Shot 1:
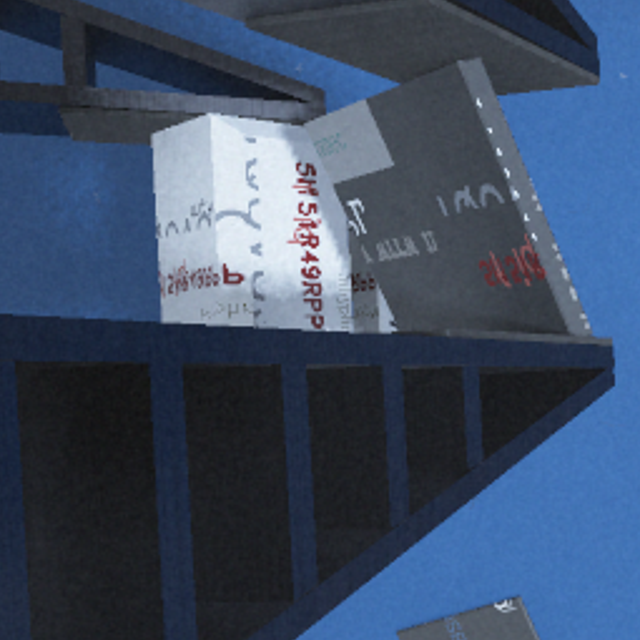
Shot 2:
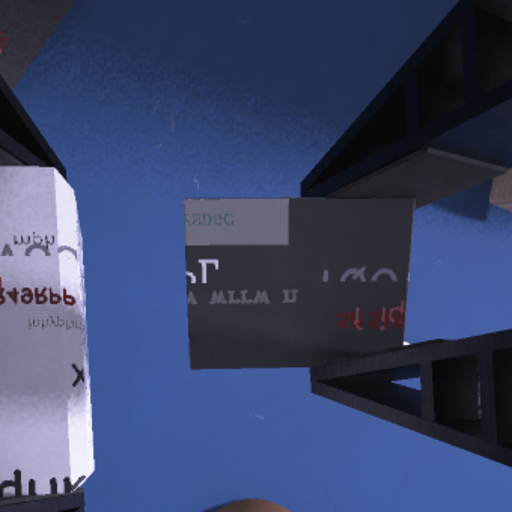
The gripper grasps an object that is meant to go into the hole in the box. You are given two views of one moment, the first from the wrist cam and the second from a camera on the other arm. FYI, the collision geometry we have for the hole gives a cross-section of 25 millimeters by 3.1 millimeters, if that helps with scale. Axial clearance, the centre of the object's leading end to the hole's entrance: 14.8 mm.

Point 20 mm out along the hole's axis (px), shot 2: [218, 352]
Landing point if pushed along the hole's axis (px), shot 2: [80, 288]
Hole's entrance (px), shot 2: [86, 356]
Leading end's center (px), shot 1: [367, 238]
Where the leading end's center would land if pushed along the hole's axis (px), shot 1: [291, 253]
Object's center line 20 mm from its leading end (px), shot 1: [460, 218]
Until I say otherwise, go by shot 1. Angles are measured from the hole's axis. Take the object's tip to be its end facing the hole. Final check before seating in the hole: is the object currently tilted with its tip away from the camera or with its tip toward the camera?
It is tilted with its tip 7.8° away from the camera.
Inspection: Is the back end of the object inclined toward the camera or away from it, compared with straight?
The back end is inclined 7.8° toward the camera.
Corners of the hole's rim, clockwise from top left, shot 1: [348, 220], [375, 223], [386, 443], [360, 445]
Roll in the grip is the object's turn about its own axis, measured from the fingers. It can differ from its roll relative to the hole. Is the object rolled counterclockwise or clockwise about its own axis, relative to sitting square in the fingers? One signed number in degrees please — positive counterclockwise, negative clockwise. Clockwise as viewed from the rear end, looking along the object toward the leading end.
23.0
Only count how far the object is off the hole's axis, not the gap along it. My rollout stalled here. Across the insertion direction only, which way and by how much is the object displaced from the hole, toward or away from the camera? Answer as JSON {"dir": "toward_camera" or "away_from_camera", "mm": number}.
{"dir": "toward_camera", "mm": 7}
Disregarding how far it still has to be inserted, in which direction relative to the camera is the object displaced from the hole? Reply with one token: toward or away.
toward
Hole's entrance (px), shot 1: [368, 333]
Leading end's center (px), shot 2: [186, 286]
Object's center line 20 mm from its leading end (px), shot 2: [325, 285]
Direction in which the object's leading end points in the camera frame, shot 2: [-1.00, 0.03, -0.06]
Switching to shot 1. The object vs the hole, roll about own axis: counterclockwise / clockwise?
Counterclockwise
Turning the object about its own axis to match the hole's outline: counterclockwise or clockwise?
Clockwise
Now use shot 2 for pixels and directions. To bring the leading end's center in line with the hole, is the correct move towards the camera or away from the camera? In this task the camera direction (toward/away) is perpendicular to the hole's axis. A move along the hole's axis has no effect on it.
Away
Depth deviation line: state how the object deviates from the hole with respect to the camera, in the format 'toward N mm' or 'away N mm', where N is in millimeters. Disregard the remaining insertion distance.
toward 7 mm
